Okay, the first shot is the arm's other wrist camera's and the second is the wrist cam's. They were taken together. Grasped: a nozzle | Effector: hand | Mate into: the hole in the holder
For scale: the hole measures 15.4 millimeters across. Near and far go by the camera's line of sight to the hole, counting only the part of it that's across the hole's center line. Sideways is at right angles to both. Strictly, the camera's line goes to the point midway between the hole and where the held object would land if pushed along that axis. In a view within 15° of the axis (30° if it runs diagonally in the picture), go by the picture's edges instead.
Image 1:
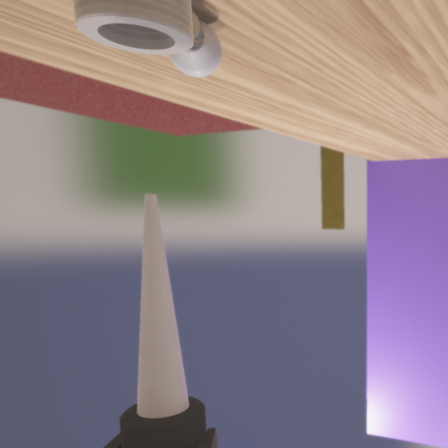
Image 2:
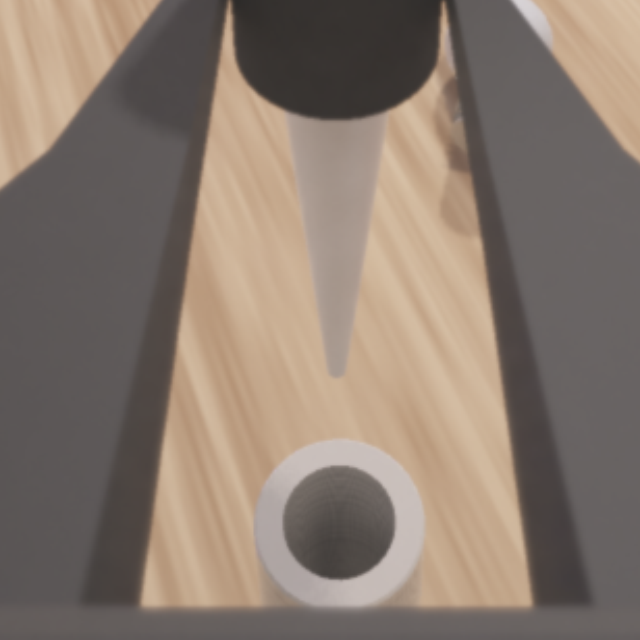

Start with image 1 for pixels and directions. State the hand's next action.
It's lined up and straight, so push it straight in.
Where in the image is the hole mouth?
[137, 37]
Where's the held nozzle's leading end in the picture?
[150, 194]
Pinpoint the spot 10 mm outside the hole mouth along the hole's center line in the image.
[140, 84]
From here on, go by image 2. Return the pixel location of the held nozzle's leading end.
[336, 369]
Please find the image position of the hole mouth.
[339, 520]
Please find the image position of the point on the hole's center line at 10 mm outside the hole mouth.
[338, 482]
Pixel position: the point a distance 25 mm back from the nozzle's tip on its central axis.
[336, 237]
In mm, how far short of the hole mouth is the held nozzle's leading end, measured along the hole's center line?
34.4 mm
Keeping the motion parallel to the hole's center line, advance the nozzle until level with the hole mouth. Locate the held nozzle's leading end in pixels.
[339, 514]
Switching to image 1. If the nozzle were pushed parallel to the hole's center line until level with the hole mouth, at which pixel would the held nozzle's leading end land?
[139, 38]
